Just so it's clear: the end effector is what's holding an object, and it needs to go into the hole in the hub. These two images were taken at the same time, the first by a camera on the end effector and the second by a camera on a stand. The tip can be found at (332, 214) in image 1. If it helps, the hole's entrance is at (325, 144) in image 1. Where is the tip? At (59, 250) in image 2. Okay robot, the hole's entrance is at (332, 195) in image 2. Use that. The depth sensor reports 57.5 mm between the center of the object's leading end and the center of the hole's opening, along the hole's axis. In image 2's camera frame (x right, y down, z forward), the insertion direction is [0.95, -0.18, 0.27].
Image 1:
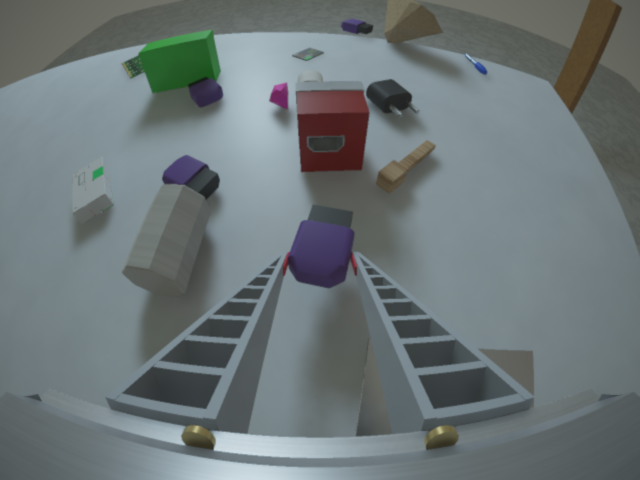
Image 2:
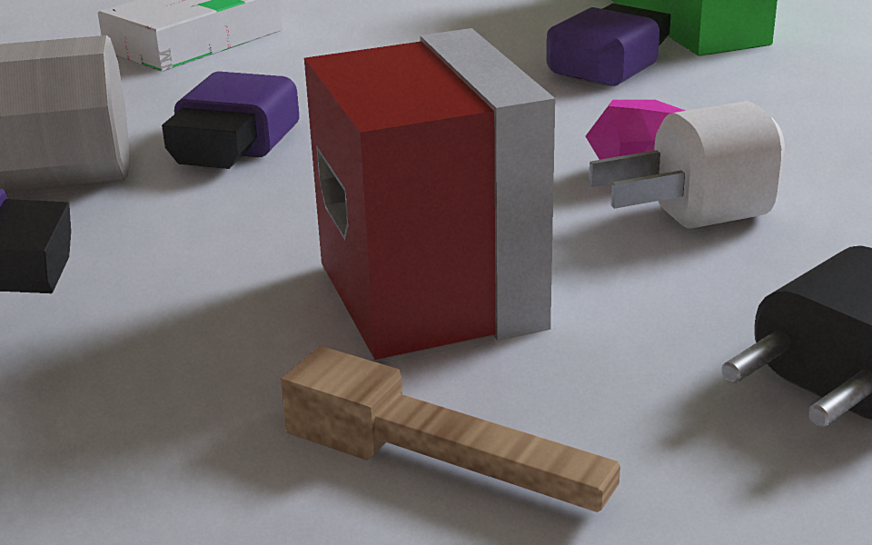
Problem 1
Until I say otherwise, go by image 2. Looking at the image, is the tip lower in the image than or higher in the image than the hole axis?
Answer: Lower
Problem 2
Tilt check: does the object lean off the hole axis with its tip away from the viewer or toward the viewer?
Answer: Toward
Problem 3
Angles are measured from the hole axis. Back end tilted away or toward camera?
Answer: away
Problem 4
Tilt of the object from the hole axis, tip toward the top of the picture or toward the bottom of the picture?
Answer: Down
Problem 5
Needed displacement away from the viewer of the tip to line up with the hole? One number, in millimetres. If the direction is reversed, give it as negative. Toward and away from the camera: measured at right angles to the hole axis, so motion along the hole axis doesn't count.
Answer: -1.0
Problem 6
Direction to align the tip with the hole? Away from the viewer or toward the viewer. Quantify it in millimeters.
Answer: Toward, 1.0 mm
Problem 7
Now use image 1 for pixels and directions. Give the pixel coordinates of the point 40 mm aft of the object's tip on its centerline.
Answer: (314, 275)
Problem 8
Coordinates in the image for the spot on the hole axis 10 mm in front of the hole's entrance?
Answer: (326, 154)
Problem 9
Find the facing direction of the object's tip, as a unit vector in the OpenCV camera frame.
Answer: [0.23, -0.76, 0.61]
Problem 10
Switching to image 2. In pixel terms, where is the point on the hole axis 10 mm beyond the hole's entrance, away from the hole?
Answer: (287, 203)
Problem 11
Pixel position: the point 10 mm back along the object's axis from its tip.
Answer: (9, 248)
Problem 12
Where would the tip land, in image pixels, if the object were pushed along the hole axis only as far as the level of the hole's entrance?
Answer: (333, 202)
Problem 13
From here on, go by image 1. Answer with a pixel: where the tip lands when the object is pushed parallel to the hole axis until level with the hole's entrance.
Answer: (325, 146)
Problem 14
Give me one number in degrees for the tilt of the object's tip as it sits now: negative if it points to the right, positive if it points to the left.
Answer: -16°
